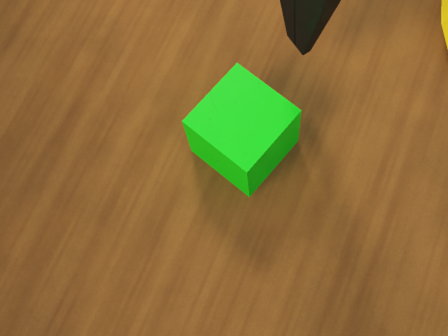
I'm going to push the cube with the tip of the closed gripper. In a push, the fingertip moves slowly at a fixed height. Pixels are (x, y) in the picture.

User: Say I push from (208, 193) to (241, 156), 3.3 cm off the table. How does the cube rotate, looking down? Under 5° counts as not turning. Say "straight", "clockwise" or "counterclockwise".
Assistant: counterclockwise
